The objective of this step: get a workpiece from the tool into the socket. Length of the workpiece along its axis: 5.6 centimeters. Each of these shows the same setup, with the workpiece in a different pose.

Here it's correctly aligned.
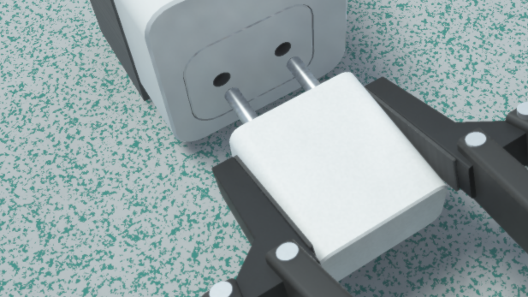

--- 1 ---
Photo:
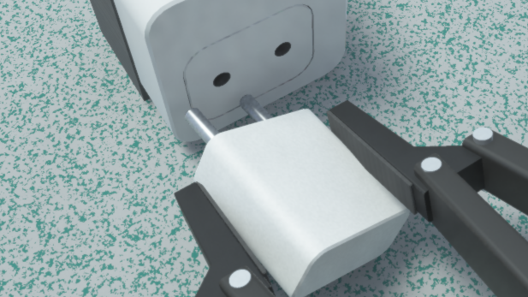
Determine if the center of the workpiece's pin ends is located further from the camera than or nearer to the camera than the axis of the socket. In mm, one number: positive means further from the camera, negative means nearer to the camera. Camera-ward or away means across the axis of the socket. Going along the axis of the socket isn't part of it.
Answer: 3.4
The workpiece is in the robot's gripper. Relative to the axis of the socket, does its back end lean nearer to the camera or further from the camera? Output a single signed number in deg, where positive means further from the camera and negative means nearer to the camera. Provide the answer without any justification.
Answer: 2
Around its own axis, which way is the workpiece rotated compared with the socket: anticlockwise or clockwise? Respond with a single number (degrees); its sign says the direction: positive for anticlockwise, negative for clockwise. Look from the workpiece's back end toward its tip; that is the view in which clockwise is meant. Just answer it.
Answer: -29
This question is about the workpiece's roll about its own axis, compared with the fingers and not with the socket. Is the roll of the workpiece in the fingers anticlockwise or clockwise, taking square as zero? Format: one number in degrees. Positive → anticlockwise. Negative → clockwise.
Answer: -29
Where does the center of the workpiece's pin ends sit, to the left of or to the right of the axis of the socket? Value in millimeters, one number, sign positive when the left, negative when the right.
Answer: 14.1
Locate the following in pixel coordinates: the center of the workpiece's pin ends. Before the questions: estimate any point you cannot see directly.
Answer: [218, 105]
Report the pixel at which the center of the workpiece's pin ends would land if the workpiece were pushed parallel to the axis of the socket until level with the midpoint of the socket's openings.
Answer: [214, 100]
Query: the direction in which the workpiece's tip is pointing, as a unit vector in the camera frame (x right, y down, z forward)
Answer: [-0.64, -0.61, 0.46]

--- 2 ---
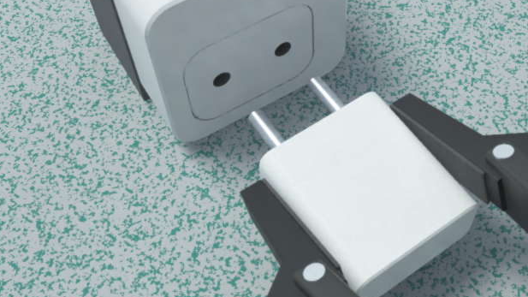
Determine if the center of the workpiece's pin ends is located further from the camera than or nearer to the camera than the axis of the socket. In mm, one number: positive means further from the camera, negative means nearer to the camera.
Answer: 4.4
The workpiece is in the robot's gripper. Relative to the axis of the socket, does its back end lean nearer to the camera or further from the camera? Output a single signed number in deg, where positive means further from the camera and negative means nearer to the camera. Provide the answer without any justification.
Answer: 2
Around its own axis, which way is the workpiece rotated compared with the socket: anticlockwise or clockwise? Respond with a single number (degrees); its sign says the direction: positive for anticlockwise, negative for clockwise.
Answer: -1
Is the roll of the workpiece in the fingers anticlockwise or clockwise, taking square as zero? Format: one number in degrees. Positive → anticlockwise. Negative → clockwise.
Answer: -3
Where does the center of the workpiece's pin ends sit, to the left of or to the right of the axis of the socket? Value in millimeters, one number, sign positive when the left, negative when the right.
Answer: -1.4
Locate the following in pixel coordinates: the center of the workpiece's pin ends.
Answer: [284, 97]
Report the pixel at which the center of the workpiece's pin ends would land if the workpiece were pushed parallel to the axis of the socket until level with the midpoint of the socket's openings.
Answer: [262, 68]
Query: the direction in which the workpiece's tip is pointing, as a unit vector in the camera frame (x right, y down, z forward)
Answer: [-0.58, -0.66, 0.47]

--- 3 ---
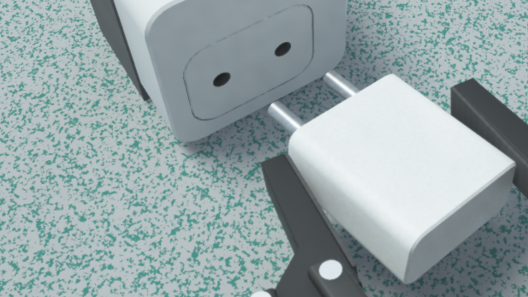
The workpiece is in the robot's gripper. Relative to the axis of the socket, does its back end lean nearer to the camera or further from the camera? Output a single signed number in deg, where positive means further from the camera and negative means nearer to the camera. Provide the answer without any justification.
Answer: -3
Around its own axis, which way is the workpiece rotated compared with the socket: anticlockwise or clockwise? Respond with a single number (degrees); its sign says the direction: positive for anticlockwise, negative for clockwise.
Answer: -9
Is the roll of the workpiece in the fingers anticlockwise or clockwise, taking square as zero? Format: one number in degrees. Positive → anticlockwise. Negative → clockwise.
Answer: -8
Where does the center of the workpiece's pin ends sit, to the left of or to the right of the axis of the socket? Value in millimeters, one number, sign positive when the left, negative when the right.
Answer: -5.9
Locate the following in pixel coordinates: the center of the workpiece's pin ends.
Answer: [301, 91]
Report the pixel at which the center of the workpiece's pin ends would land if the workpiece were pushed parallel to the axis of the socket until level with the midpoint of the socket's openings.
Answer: [272, 53]
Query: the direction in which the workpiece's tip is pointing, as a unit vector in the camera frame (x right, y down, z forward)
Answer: [-0.67, -0.52, 0.53]

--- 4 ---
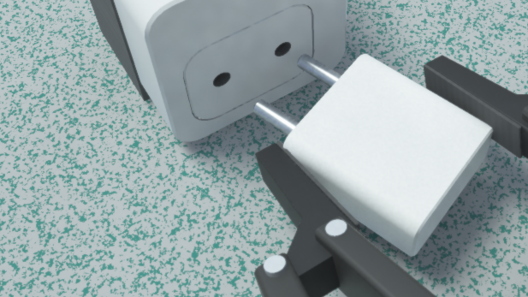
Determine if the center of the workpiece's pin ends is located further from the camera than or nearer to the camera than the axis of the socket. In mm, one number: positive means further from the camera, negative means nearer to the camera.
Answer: 6.1
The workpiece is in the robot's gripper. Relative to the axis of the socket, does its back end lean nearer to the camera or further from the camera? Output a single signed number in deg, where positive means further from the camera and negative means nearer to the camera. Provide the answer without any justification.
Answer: 7
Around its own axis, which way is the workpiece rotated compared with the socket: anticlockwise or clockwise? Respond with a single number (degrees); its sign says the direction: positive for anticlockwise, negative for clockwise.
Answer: 1
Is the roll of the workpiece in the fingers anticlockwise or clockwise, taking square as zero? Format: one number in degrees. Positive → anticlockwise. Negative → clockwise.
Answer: 3
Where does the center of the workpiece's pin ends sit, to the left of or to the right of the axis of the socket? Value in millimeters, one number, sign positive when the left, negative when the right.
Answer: -2.9
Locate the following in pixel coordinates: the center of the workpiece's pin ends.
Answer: [279, 82]
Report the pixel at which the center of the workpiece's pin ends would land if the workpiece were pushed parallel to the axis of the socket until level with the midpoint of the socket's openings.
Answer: [268, 67]
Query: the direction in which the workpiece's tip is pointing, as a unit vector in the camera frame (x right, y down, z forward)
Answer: [-0.80, -0.49, 0.36]

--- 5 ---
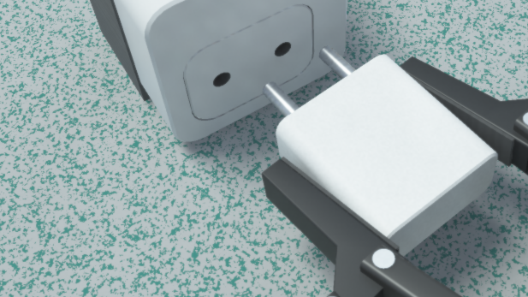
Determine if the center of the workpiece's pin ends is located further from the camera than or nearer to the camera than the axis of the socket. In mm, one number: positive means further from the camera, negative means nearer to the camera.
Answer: 3.1
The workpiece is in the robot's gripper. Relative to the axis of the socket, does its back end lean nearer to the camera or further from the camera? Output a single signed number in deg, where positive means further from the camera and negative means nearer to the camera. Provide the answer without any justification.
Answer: 0
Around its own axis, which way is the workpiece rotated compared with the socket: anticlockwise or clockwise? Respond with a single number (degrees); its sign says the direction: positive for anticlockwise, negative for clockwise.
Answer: 2
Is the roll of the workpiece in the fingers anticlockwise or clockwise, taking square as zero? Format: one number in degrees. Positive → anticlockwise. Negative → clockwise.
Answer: 4
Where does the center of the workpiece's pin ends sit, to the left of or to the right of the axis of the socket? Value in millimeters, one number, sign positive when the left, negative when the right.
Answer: -8.6
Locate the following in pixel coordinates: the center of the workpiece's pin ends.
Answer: [296, 68]
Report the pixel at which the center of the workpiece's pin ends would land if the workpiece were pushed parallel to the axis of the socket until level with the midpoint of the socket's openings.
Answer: [281, 50]
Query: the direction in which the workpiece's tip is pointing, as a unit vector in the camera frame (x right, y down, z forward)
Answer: [-0.62, -0.60, 0.50]

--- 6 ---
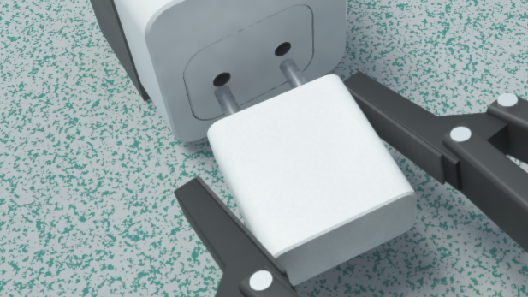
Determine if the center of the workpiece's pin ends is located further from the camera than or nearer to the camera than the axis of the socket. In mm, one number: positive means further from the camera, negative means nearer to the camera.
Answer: 0.7
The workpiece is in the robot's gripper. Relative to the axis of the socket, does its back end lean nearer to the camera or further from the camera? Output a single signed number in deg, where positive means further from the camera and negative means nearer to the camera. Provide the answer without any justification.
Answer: -7
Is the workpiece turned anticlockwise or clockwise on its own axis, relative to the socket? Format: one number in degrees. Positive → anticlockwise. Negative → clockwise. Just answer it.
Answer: 2
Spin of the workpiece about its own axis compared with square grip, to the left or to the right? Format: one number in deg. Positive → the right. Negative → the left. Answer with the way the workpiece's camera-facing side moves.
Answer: -1
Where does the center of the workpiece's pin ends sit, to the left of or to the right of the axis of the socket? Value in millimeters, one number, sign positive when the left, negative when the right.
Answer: 1.7
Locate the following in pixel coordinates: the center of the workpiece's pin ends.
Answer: [254, 76]
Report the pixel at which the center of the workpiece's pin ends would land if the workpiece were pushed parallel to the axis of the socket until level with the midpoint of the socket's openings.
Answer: [248, 69]
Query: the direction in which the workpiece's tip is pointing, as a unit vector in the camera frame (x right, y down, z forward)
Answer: [-0.43, -0.67, 0.61]

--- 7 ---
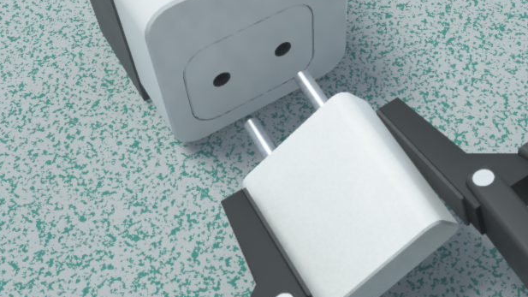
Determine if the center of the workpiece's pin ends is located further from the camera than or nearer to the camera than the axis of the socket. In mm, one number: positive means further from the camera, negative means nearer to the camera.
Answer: 2.1
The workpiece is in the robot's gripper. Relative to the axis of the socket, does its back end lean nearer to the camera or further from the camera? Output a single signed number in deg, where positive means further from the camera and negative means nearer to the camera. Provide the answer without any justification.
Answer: 1
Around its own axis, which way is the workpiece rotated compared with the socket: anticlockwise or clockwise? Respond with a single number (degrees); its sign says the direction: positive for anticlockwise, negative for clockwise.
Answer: 35
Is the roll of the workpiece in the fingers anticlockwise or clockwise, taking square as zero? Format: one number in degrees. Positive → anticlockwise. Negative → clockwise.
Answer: 27
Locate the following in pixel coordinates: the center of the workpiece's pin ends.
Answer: [275, 98]
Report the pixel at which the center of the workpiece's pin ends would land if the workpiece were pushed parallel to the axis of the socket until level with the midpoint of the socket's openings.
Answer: [253, 69]
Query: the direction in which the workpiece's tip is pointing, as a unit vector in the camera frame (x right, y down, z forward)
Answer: [-0.51, -0.70, 0.50]
